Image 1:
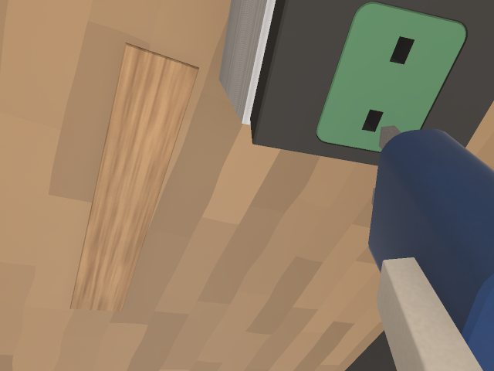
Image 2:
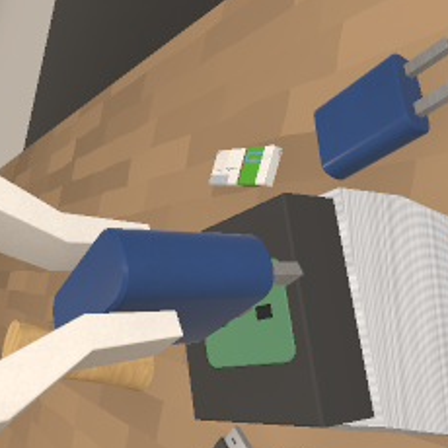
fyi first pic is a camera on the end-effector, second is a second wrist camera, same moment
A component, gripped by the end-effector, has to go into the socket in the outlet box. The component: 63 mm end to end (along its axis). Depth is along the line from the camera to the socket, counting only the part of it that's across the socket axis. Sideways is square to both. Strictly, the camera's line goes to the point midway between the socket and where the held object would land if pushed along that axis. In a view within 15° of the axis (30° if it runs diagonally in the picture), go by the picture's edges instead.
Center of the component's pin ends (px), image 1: [381, 166]
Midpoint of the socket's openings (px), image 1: [386, 87]
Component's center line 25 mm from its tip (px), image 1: [415, 213]
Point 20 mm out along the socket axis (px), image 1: [414, 110]
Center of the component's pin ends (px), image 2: [268, 291]
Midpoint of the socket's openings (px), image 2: [240, 316]
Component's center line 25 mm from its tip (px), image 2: [204, 292]
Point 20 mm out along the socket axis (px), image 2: [195, 318]
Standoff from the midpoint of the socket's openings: 8.4 mm
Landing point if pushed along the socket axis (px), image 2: [288, 291]
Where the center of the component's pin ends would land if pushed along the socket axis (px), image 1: [372, 154]
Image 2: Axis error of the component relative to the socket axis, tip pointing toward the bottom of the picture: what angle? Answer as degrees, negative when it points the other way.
0
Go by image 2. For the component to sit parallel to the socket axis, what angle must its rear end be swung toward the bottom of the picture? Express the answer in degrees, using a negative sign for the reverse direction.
0
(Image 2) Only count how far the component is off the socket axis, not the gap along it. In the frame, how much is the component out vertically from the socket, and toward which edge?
8.0 mm, toward the top edge
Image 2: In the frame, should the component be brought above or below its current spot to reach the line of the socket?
Below
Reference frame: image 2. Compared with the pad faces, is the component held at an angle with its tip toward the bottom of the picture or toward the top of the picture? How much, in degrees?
0°
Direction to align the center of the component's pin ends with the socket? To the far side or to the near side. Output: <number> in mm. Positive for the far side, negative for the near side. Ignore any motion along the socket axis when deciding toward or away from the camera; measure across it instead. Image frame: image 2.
21.6
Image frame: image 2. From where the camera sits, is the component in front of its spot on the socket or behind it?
in front
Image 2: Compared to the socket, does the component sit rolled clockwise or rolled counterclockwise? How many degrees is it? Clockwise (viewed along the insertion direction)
17° counterclockwise
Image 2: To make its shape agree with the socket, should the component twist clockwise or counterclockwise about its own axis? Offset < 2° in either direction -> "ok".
Clockwise
